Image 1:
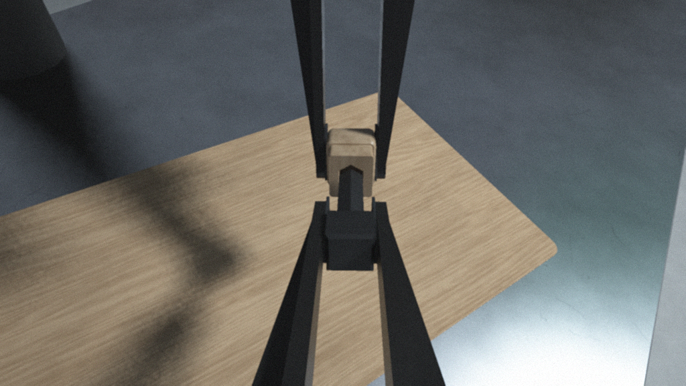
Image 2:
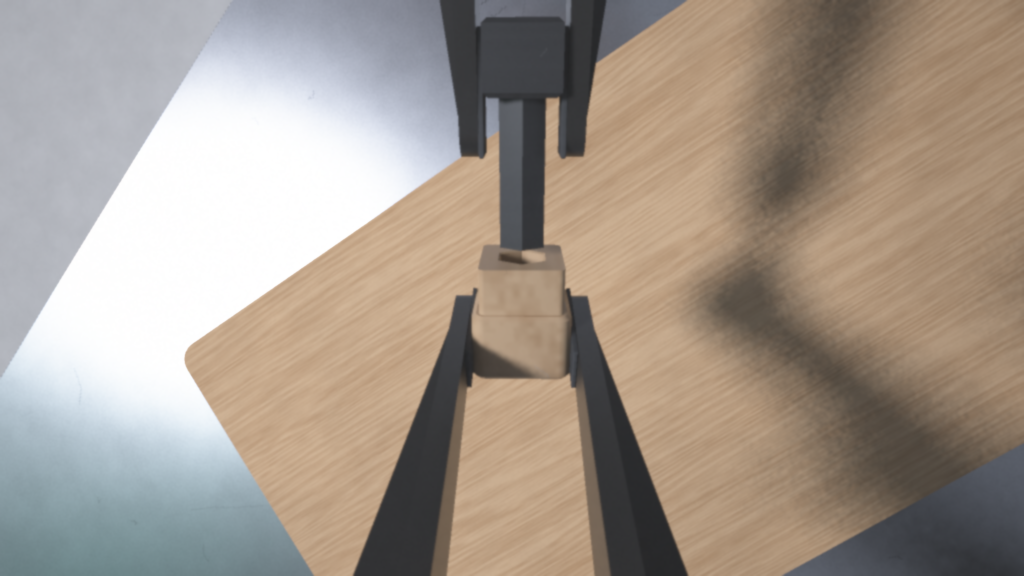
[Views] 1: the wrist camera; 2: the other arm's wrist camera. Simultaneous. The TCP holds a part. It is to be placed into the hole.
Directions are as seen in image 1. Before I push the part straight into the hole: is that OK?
Yes. It's lined up and straight, so guide it straight in.
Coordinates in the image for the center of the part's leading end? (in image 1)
[350, 180]
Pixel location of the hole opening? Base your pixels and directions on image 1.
[350, 177]
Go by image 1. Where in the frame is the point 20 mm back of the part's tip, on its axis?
[350, 210]
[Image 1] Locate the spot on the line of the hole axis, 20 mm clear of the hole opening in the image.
[350, 205]
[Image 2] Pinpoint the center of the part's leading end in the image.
[521, 244]
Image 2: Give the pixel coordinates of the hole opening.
[521, 256]
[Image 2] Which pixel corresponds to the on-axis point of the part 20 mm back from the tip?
[522, 148]
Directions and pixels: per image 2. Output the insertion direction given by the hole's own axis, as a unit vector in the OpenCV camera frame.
[0.00, 0.94, 0.34]
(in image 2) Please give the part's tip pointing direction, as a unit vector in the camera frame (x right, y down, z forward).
[0.00, 0.94, 0.34]
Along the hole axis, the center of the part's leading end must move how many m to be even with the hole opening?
0.0027 m
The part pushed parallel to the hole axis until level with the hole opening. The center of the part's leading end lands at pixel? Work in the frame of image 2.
[521, 256]
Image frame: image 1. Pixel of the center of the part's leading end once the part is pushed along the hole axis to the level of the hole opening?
[350, 177]
